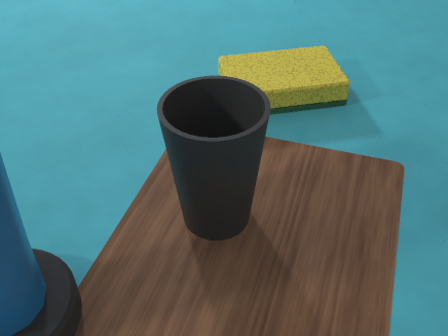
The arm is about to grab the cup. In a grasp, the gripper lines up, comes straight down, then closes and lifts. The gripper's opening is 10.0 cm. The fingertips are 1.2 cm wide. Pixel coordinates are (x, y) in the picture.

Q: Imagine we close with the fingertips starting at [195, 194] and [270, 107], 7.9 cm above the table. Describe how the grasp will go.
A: It's held firmly, and lifts cleanly.
